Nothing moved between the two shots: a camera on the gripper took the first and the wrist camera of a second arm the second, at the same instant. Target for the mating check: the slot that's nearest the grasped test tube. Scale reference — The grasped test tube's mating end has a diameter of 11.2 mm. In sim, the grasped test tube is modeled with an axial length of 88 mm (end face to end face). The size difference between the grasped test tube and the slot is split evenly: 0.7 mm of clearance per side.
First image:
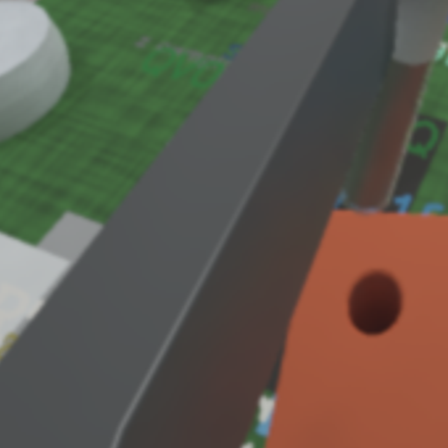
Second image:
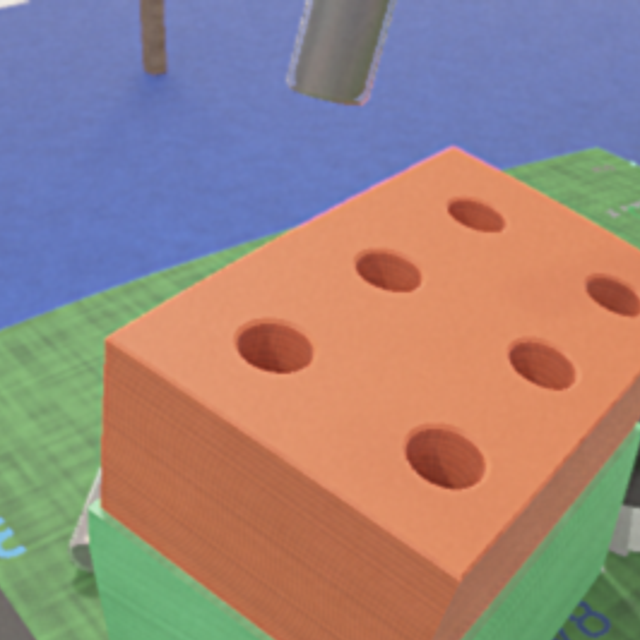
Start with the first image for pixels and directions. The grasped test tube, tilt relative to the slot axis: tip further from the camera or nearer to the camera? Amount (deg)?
nearer, 2°
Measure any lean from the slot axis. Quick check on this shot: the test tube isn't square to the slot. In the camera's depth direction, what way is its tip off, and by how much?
Toward the camera, 2°
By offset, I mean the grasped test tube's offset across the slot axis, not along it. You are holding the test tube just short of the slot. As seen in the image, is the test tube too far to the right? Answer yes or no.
Yes
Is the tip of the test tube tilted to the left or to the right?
The tip is tilted to the left.
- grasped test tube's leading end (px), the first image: (363, 190)
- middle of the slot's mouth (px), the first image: (374, 302)
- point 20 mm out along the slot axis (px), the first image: (368, 257)
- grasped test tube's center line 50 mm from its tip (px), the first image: (417, 11)
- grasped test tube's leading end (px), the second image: (325, 95)
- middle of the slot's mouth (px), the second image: (276, 344)
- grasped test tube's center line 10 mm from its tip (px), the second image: (344, 25)
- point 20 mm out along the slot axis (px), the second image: (297, 242)
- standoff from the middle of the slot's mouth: 44 mm
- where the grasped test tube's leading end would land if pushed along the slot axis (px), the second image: (273, 339)
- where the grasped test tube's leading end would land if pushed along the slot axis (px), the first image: (379, 296)
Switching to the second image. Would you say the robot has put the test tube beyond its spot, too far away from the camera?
Yes
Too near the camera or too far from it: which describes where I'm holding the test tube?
Too far from it.
